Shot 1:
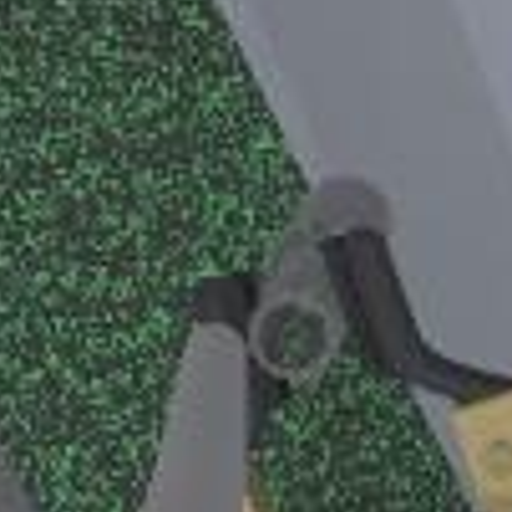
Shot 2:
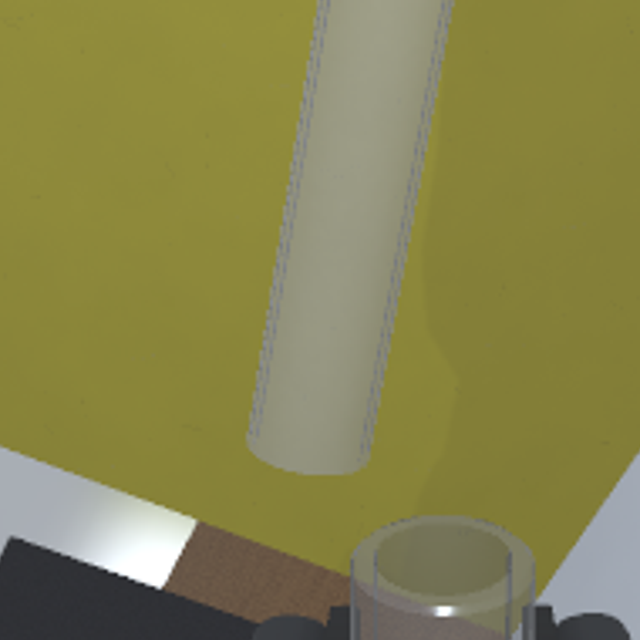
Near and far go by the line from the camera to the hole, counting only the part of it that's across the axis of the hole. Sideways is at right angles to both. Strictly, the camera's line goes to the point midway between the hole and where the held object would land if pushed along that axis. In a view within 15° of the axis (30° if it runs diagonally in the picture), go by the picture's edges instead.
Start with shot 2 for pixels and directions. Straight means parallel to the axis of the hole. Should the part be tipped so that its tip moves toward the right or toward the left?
Its tip should move toward the right.
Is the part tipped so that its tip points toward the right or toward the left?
Its tip points toward the left.
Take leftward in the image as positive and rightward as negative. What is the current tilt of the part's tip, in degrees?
10°
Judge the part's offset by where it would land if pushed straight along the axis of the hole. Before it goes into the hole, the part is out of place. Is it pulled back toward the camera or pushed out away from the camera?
Pushed out
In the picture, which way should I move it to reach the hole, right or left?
right
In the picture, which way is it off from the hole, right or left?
left
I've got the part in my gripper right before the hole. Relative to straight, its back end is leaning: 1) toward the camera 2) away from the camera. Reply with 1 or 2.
2
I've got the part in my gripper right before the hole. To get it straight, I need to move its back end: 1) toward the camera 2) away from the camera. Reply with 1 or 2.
1
